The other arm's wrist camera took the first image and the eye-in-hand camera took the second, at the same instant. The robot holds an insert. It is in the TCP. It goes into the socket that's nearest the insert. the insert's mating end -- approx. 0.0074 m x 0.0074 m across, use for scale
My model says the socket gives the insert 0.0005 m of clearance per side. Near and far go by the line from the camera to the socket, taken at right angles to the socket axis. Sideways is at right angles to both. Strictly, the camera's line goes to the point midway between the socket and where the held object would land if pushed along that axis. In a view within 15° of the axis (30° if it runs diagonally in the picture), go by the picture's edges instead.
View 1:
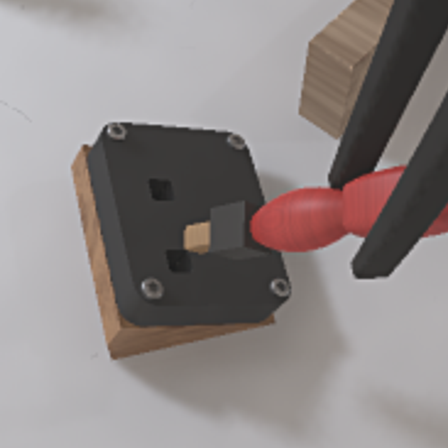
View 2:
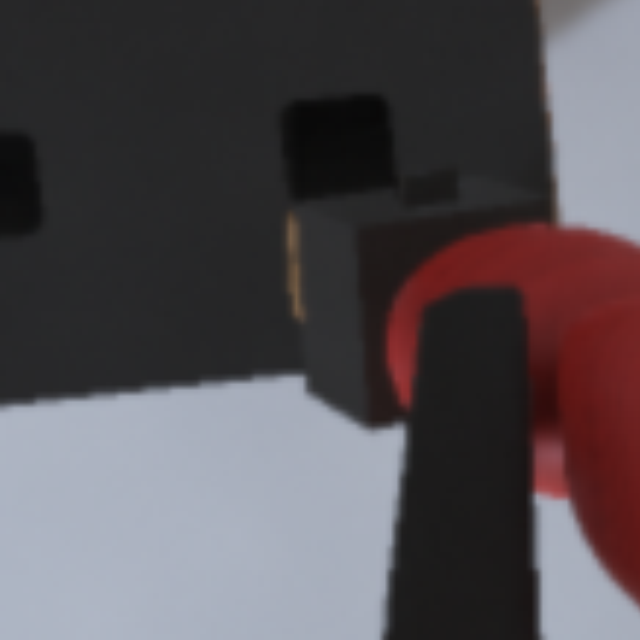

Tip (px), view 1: (193, 239)
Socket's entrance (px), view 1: (179, 260)
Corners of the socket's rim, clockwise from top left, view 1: (164, 249), (188, 249), (194, 272), (170, 272)
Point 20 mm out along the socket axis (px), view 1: (206, 228)
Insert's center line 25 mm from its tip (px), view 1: (255, 228)
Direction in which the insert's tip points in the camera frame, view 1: [-0.74, 0.01, 0.68]
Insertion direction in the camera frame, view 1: [-0.45, 0.37, 0.81]
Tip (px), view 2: (338, 257)
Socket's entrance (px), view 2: (338, 149)
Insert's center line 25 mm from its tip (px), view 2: (455, 309)
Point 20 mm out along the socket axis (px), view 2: (328, 281)
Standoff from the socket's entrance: 13.7 mm
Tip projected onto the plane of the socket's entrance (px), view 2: (344, 168)
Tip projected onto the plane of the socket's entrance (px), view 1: (175, 261)
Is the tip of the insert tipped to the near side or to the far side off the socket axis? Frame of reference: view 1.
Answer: Far side
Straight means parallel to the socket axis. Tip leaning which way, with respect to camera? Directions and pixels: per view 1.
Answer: Away from the camera.
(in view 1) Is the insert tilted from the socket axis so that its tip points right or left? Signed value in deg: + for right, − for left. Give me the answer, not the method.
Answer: -27
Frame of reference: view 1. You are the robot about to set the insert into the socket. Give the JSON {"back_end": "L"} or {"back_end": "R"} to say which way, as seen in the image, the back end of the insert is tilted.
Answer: {"back_end": "R"}
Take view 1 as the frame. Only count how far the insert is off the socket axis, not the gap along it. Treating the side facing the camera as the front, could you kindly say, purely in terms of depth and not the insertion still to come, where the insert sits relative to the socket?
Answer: In front of it
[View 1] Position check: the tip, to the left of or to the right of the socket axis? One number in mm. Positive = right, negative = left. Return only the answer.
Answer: -0.9
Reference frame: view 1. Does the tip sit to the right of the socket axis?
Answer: No
